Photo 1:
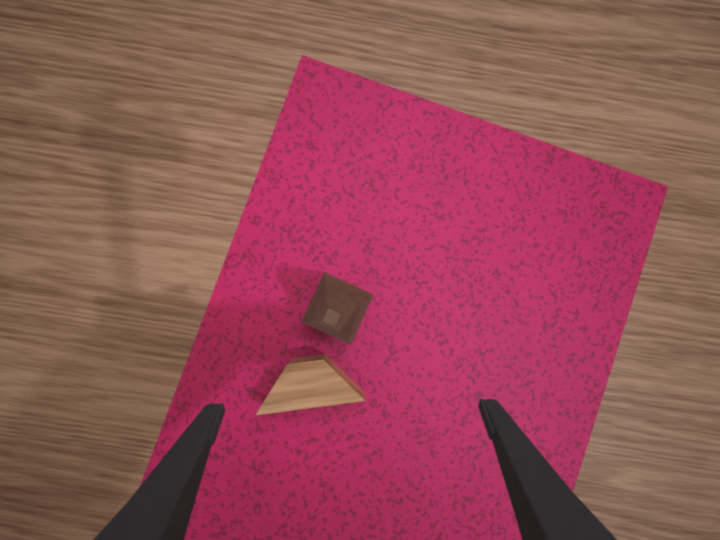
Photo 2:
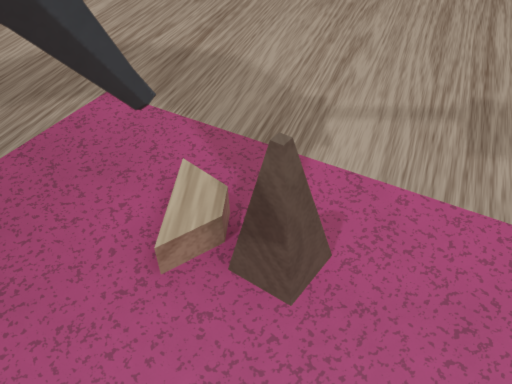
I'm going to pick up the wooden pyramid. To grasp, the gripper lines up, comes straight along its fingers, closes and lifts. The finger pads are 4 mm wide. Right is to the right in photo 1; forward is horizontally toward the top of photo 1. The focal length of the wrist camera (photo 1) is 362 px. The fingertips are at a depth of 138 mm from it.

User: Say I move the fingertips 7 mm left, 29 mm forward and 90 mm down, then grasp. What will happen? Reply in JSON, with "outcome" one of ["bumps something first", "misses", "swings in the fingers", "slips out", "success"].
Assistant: {"outcome": "success"}

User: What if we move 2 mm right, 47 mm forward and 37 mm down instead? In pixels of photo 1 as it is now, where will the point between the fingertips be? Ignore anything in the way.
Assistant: (356, 281)

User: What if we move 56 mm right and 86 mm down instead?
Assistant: (442, 358)

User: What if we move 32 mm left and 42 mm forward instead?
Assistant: (271, 294)

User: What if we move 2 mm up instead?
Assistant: (352, 406)

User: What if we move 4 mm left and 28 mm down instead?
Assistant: (344, 384)

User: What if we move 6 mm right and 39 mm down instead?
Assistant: (364, 378)

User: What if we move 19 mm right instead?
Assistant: (401, 403)
